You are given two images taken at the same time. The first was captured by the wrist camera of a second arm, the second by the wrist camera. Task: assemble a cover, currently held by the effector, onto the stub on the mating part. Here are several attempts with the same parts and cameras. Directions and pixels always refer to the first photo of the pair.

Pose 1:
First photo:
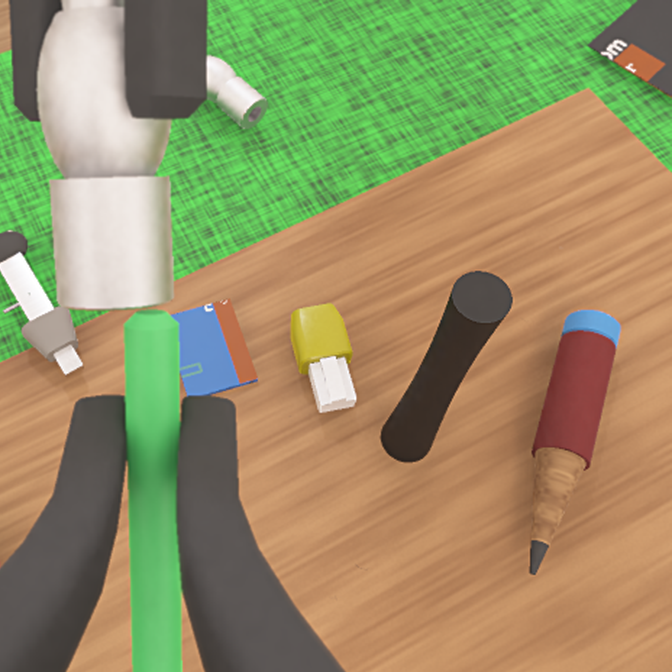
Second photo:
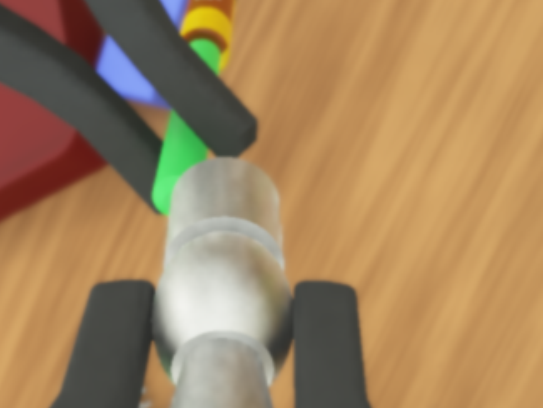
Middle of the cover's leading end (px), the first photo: [116, 301]
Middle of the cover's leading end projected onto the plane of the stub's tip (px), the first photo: [116, 305]

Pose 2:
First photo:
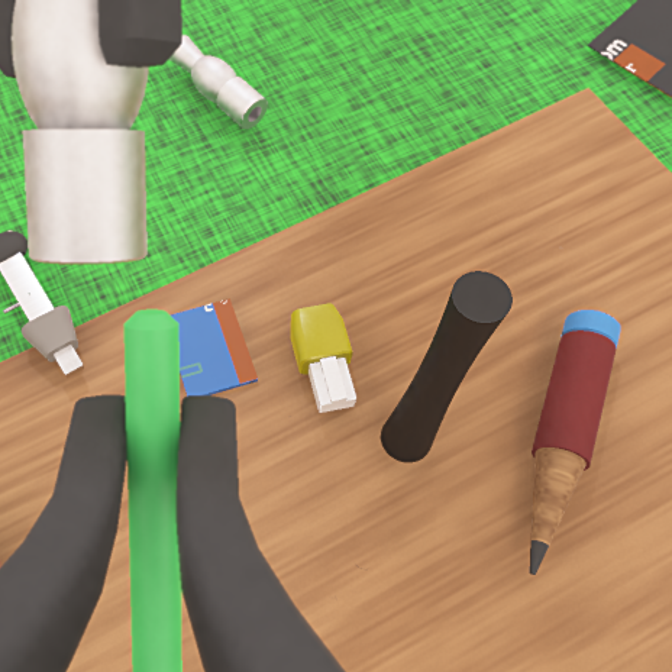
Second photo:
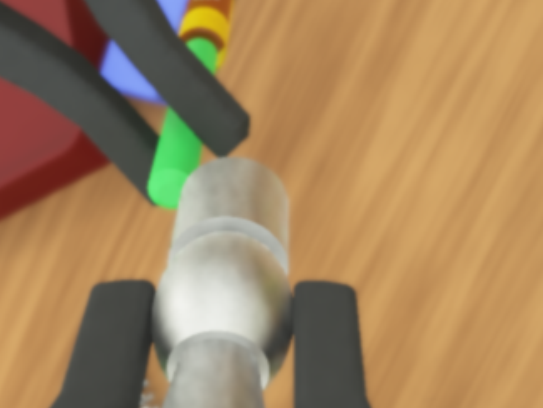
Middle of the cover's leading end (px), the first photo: [88, 257]
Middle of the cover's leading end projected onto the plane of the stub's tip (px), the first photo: [90, 304]

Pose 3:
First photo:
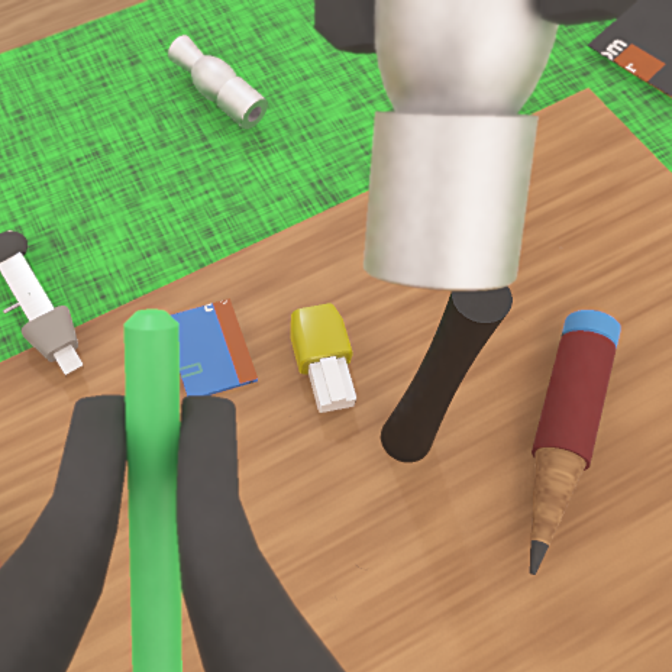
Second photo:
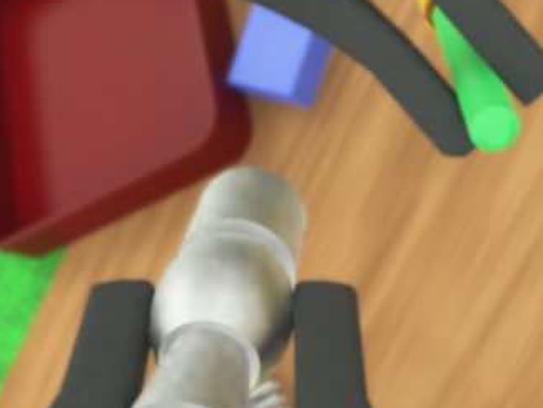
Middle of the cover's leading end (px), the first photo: [437, 274]
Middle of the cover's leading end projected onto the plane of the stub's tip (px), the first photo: [433, 342]

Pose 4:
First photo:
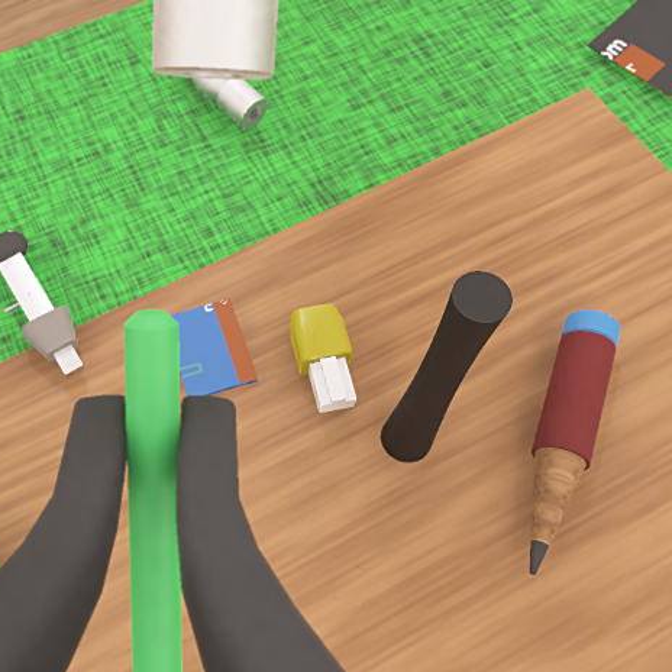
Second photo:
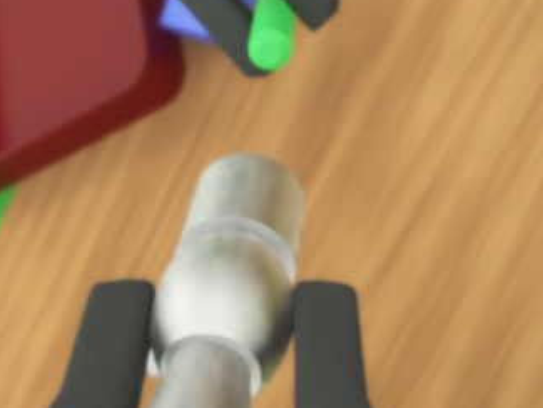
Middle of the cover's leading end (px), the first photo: [212, 75]
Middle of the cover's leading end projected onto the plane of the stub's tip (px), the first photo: [212, 303]

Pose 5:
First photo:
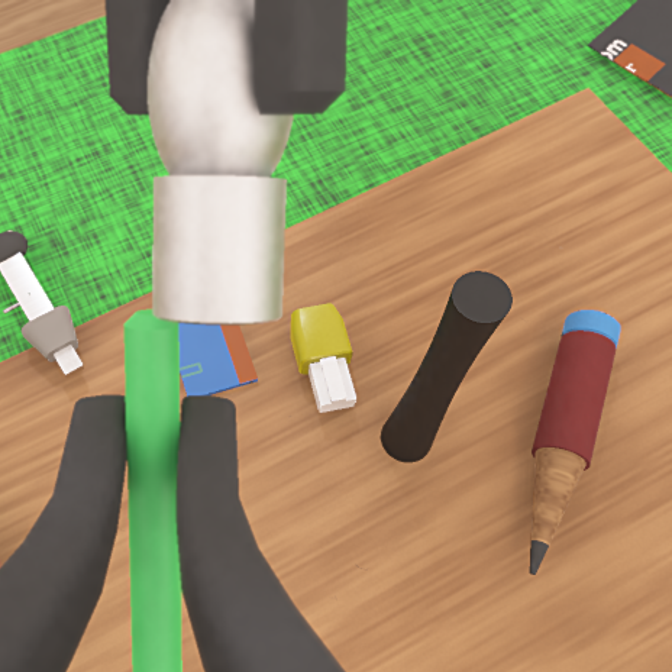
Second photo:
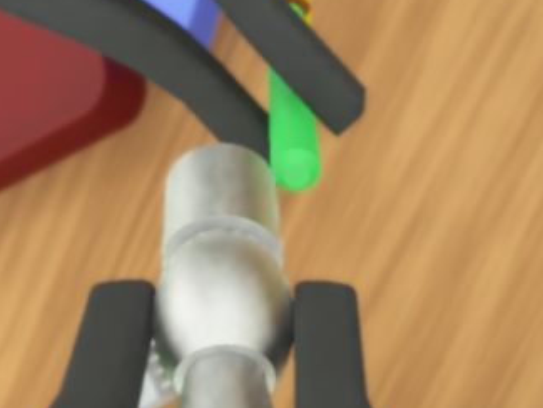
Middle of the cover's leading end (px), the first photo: [217, 316]
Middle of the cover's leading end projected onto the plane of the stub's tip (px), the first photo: [217, 322]
